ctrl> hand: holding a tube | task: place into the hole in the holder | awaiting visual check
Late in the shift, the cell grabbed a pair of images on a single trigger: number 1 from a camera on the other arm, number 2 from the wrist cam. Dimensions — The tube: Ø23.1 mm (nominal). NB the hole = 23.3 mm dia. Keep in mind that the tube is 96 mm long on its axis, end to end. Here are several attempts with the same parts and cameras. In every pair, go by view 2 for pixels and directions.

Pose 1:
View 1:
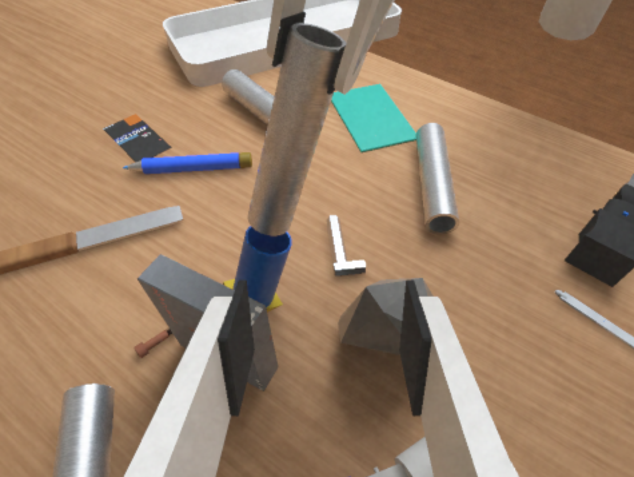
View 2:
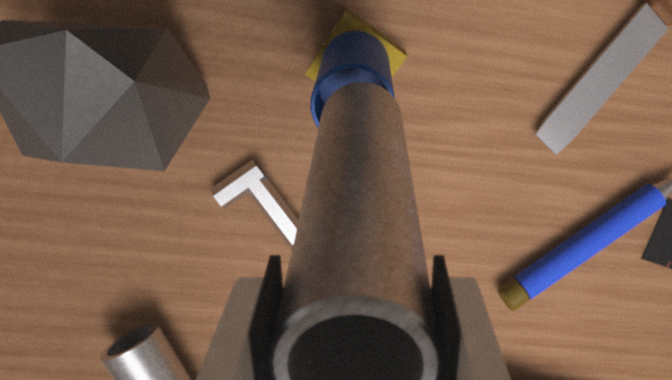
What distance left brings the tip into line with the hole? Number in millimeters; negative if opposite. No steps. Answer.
2.7
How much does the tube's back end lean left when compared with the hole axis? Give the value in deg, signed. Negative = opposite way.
0
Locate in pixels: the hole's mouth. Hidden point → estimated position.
(352, 106)

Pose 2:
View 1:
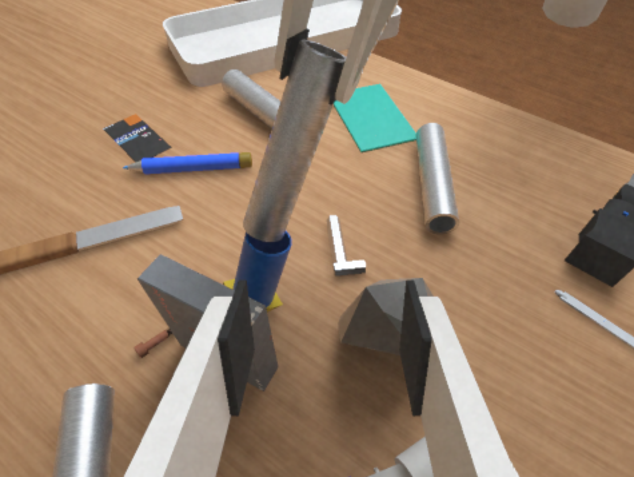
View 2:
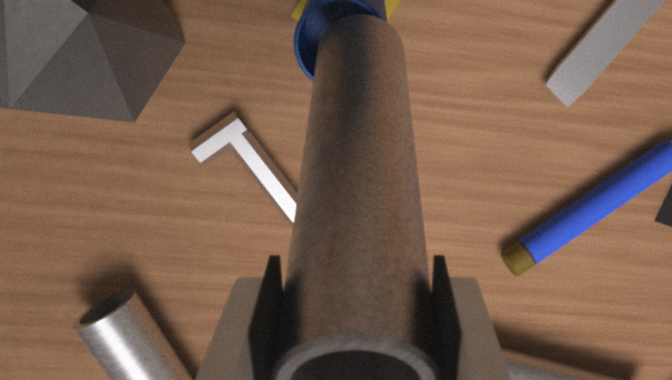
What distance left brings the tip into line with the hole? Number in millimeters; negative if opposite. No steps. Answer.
5.3
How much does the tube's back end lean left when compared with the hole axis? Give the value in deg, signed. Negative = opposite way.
-1
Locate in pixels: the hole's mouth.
(341, 46)

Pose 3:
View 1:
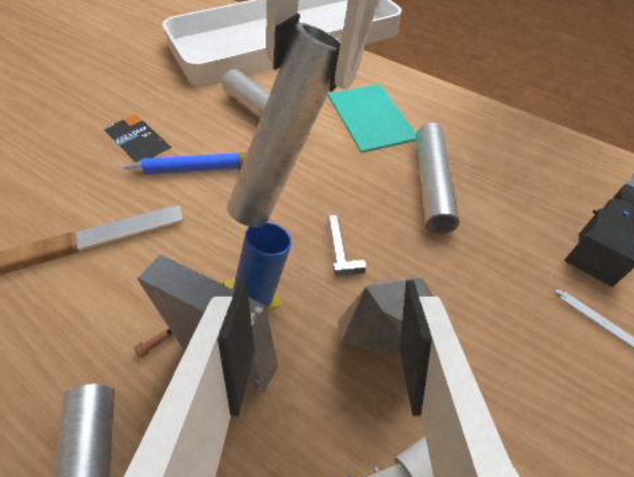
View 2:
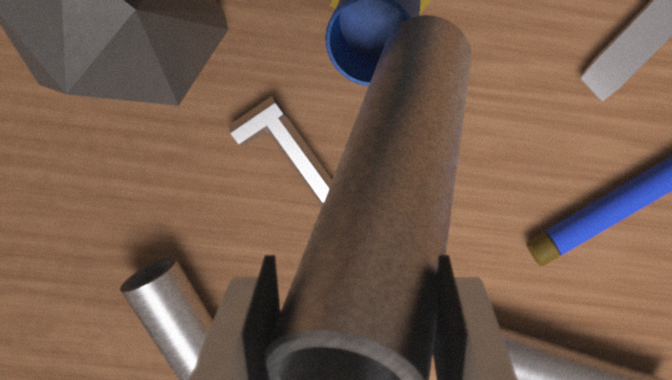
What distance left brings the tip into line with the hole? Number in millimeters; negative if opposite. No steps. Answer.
15.4
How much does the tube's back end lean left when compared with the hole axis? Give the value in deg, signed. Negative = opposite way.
5
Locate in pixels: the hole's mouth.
(371, 42)

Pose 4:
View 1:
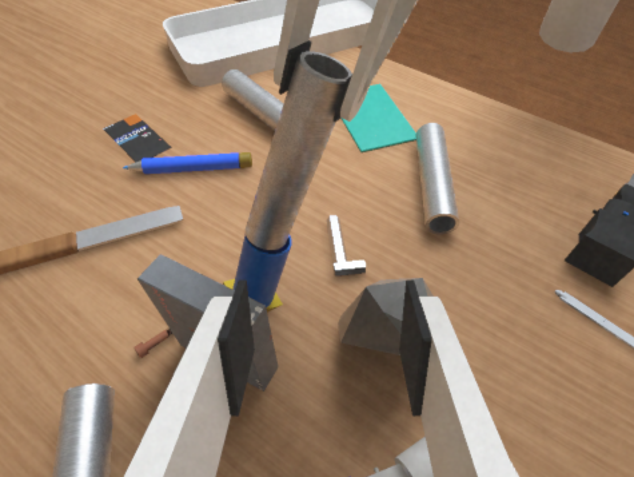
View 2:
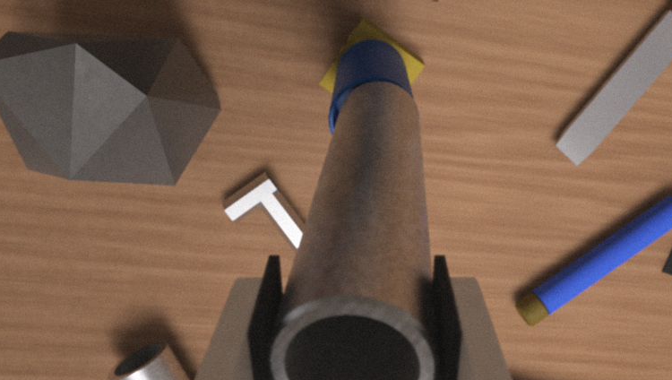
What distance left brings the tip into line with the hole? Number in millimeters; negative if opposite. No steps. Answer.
1.8
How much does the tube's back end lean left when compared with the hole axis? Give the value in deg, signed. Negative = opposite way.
3
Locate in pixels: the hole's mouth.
(372, 120)

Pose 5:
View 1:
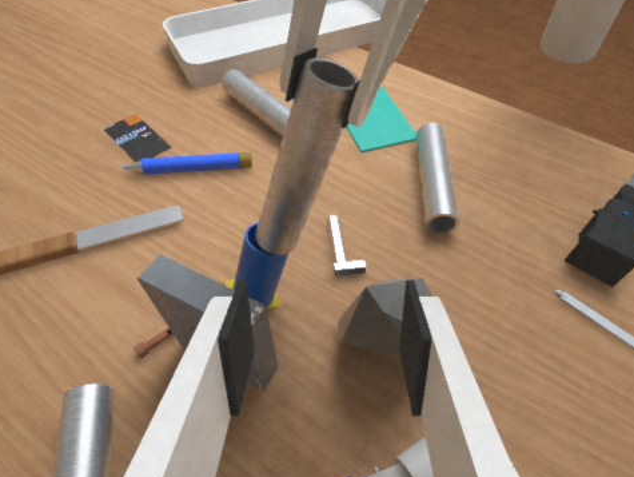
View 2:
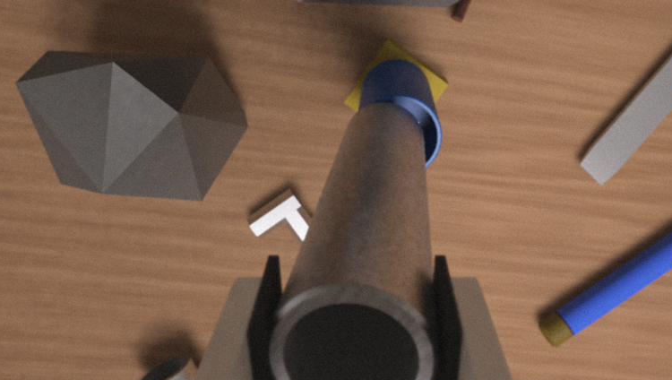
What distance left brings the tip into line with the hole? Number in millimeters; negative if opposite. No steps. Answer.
-4.1
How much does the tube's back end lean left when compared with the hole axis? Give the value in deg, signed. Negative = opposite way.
2
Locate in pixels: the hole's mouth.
(397, 138)
